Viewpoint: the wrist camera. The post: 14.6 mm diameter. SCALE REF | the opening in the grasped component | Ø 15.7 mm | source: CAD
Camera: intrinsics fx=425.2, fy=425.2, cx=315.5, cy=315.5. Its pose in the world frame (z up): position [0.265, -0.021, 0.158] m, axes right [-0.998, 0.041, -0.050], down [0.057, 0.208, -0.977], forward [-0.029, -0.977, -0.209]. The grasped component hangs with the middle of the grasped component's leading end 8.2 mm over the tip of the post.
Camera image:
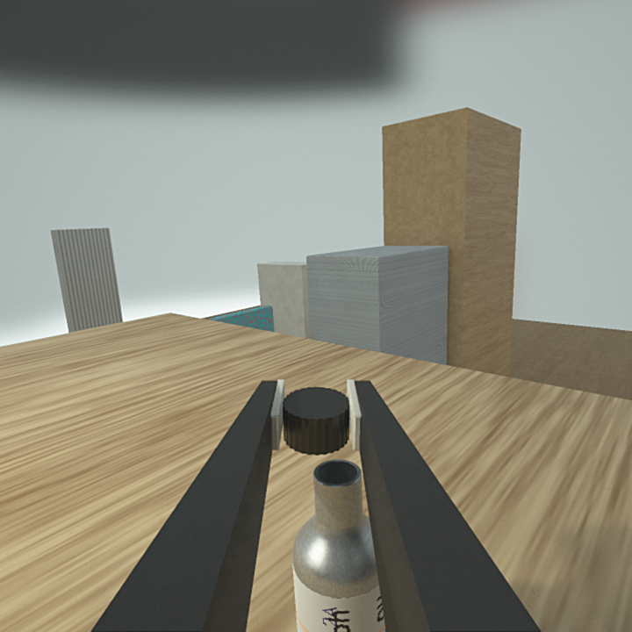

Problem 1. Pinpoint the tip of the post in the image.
(337, 471)

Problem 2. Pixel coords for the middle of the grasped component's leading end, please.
(316, 435)

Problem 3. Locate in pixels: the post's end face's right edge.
(361, 470)

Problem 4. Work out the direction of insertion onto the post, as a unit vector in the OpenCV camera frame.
[0.05, 0.98, 0.21]

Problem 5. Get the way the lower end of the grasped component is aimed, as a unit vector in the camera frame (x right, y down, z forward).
[0.00, 0.96, 0.29]

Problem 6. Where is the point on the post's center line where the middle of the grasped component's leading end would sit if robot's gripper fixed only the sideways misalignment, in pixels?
(336, 446)

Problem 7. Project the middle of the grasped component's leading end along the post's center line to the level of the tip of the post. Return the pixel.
(317, 459)

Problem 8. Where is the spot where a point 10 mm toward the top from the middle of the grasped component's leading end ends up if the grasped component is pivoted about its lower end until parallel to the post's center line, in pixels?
(314, 405)

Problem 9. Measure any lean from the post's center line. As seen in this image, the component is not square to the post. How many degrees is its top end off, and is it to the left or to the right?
3 degrees, to the right

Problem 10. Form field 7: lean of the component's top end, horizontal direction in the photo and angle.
Right, 3°

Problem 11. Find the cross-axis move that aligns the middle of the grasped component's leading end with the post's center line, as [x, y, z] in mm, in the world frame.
[-5.5, 7.5, 0.0]

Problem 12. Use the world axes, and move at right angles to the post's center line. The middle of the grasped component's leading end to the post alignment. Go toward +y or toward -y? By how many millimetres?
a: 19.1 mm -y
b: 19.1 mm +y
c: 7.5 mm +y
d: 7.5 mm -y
c

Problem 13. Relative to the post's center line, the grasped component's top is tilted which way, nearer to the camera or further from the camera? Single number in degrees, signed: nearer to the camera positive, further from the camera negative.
5

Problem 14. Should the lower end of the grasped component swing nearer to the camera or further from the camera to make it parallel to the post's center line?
Nearer

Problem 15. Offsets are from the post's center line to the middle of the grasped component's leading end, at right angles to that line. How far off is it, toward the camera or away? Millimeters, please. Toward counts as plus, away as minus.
-7.2 mm

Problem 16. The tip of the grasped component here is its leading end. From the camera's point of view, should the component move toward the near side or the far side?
Toward the near side.

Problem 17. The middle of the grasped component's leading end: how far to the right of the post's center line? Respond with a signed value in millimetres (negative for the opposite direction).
-5.8

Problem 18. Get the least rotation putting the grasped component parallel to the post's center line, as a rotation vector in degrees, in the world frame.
[5, 2, 0]
